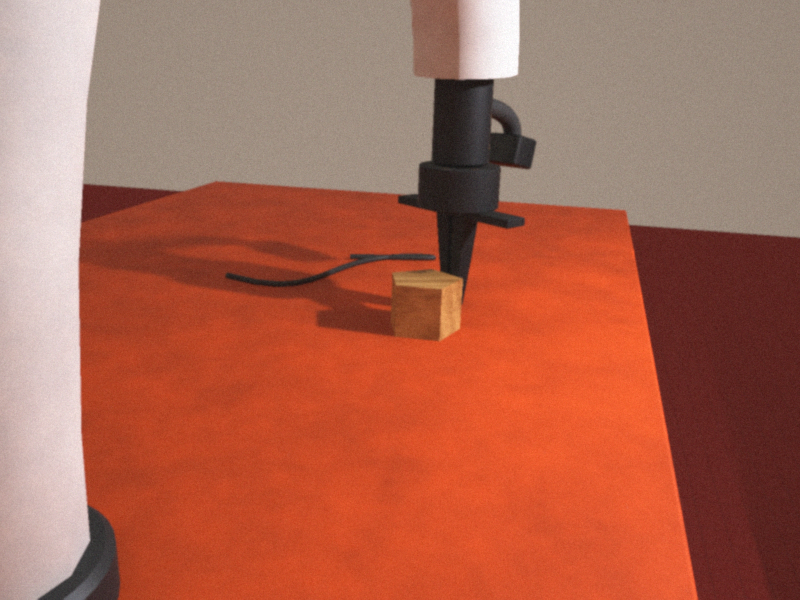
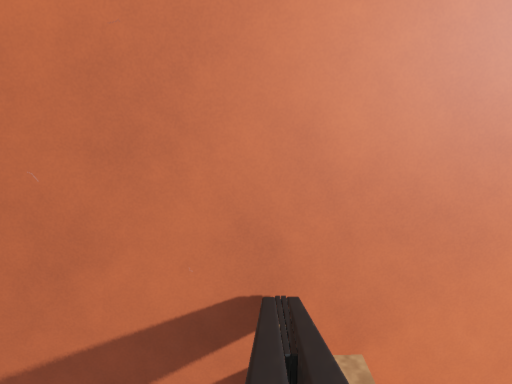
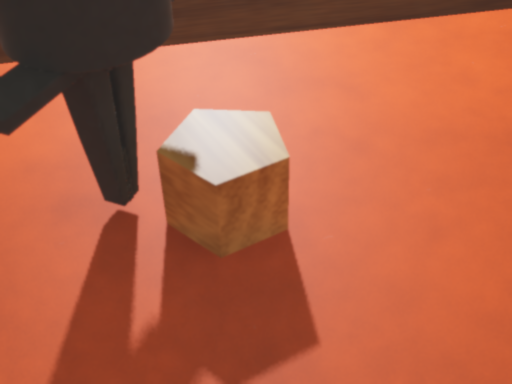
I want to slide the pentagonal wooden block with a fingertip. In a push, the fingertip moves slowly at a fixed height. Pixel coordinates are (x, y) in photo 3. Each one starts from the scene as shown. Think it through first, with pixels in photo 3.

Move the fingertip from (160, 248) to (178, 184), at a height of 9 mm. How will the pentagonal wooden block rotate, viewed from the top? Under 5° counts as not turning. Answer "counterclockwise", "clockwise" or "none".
Center of mass: (227, 178)
Looking along the push, its line passes 22 mm left of the center of mass.
Pushing on the left turns it clockwise.
Answer: clockwise

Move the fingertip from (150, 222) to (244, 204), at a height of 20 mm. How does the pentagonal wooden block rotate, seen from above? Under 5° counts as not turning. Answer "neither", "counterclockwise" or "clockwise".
Center of mass: (227, 178)
Looking along the push, its line passes 19 mm right of the center of mass.
Pushing on the right turns it counterclockwise.
Answer: counterclockwise
